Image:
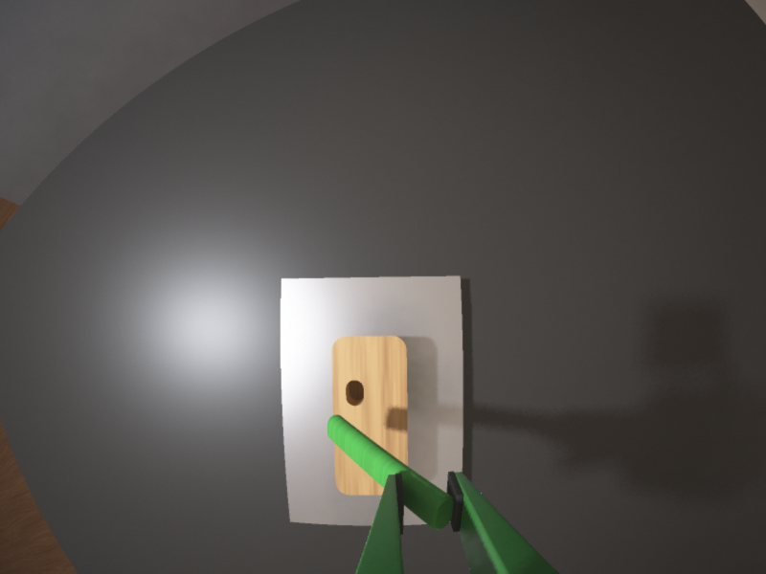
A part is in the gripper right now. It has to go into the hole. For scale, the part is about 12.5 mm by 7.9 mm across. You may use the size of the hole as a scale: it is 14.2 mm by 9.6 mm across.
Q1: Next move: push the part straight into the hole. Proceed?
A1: No. Swing the part's rear end 32.0 deg left and 9.3 deg up in the image, pivoting on its tip. Shift the part 6.3 mm right and 10.5 mm up in the image. Then guide it straight in.
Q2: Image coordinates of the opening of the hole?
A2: (354, 393)
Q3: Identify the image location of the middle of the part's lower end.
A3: (334, 426)
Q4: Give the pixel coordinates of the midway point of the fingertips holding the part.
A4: (424, 489)
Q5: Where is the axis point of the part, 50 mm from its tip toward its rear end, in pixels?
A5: (397, 478)
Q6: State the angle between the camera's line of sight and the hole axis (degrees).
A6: 9.9 deg
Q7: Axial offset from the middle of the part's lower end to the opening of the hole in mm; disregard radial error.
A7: Unclear from nearly end-on: probably 31 to 52 mm. A look from the side would settle it.
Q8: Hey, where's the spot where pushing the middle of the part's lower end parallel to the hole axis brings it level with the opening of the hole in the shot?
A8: (343, 411)
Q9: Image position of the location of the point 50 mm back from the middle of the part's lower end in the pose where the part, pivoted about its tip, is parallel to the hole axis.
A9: (313, 463)
